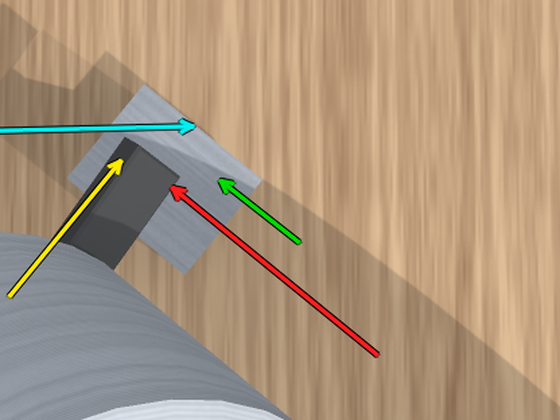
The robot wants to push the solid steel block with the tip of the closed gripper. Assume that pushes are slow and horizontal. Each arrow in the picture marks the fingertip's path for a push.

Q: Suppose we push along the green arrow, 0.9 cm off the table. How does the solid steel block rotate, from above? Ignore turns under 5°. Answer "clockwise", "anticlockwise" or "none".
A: anticlockwise
